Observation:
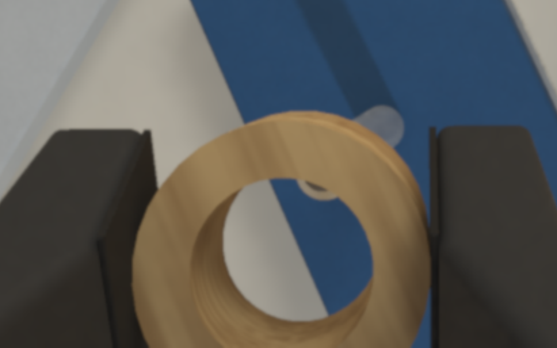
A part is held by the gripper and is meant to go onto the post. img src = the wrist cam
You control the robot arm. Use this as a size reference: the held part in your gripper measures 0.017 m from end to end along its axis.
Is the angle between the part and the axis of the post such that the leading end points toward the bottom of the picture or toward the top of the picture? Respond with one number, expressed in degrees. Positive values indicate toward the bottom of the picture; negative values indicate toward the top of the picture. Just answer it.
3
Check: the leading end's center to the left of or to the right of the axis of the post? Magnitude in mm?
left, 1 mm
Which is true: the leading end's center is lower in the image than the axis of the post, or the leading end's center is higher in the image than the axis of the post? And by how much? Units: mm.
lower, 7 mm
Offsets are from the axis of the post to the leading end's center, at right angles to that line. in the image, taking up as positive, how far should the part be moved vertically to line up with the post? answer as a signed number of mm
+7 mm
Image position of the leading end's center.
[302, 239]
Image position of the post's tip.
[321, 172]
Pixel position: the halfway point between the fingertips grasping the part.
[296, 213]
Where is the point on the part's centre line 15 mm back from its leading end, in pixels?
[283, 268]
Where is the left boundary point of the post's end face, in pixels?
[302, 172]
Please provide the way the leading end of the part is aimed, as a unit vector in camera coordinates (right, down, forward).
[-0.01, 0.10, 0.99]
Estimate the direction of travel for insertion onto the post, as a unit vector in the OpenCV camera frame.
[0.12, 0.05, 0.99]
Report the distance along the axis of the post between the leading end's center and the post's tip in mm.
4 mm
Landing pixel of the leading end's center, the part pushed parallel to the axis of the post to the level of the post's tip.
[311, 231]
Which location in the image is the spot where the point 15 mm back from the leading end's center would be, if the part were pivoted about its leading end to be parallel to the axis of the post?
[263, 276]
